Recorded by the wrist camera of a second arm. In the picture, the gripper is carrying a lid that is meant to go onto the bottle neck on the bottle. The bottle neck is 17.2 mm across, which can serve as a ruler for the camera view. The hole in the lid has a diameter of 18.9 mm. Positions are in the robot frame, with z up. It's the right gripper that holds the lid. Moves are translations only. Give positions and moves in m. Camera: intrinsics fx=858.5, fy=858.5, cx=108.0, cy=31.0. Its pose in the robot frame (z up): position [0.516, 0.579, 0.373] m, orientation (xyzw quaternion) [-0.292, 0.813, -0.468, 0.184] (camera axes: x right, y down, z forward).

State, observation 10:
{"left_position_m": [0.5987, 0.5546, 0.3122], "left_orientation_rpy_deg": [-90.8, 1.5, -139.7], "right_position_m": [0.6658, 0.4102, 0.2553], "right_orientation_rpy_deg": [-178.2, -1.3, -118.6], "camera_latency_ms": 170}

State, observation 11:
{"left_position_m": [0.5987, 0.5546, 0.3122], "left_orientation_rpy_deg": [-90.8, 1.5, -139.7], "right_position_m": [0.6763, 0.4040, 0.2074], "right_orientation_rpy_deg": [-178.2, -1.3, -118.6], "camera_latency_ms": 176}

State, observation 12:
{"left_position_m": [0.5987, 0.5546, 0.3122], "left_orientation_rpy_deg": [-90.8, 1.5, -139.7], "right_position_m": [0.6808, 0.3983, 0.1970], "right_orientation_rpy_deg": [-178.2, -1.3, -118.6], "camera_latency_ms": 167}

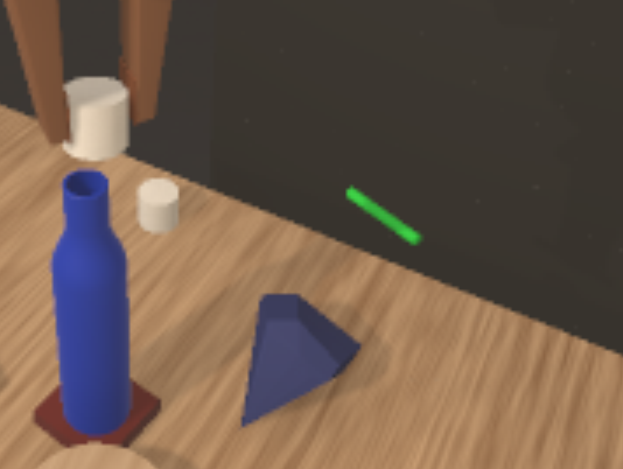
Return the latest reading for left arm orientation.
[-90.8, 1.5, -139.7]
